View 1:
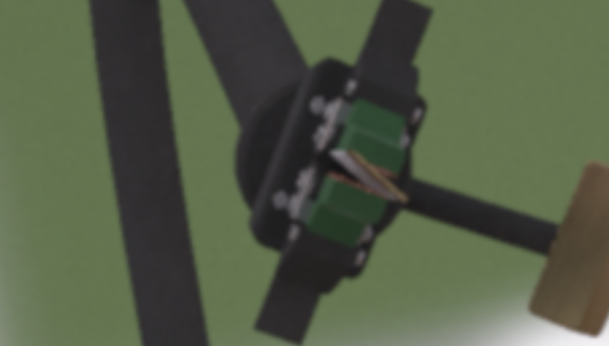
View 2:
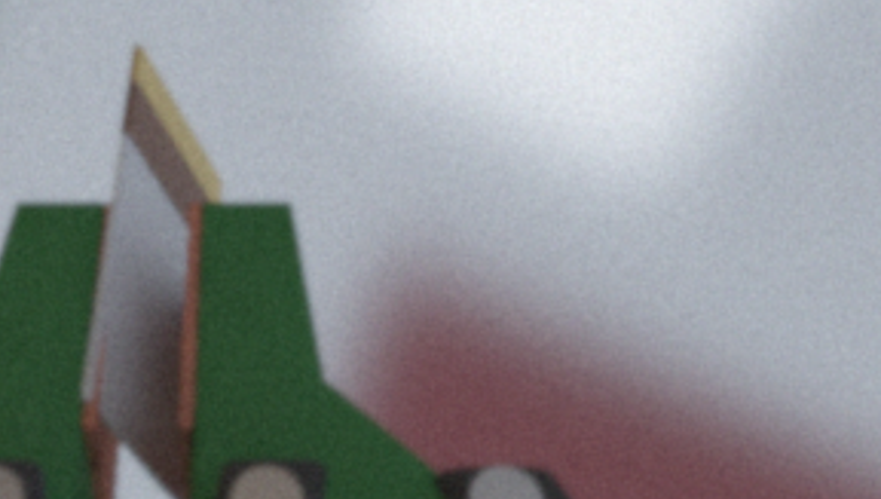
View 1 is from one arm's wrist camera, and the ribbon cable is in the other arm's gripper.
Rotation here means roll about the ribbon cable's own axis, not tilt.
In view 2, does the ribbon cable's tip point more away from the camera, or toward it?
away
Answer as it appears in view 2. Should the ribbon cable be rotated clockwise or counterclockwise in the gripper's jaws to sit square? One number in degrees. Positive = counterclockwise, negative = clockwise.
-20
